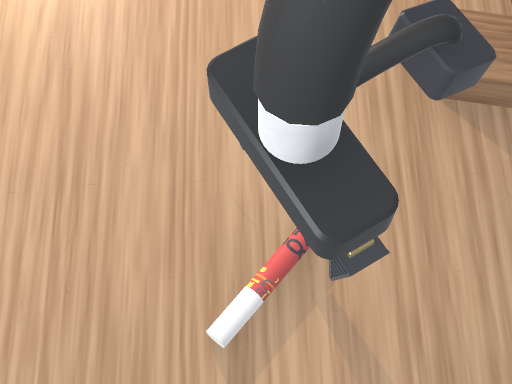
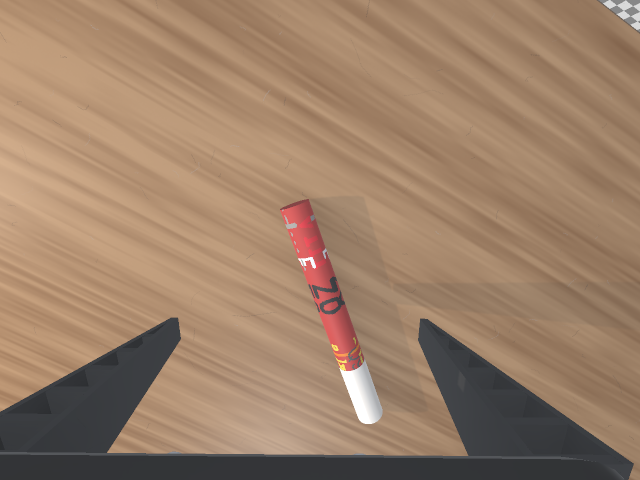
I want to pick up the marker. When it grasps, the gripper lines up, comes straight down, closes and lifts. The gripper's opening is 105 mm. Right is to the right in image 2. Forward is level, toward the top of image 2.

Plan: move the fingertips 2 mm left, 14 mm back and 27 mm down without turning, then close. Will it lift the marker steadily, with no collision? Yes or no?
No

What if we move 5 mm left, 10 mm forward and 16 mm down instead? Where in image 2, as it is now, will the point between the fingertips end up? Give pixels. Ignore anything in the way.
[290, 292]

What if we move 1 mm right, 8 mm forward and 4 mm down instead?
[301, 307]

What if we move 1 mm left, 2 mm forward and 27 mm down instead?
[301, 297]

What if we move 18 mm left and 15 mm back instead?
[259, 359]

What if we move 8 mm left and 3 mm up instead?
[281, 332]
